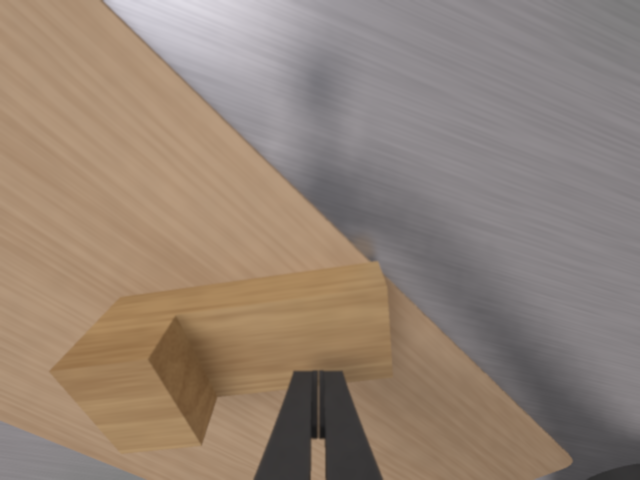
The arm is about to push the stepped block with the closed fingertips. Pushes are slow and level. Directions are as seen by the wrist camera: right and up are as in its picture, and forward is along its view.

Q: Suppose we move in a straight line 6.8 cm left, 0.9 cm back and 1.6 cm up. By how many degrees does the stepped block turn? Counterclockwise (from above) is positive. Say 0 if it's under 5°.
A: 7

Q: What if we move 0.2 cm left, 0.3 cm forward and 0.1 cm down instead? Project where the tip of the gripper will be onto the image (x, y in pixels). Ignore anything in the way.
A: (313, 374)

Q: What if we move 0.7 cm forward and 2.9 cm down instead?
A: (318, 439)

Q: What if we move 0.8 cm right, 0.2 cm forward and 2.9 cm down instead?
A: (338, 450)

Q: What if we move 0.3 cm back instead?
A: (318, 379)

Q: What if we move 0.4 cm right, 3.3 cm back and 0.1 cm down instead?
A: (331, 440)
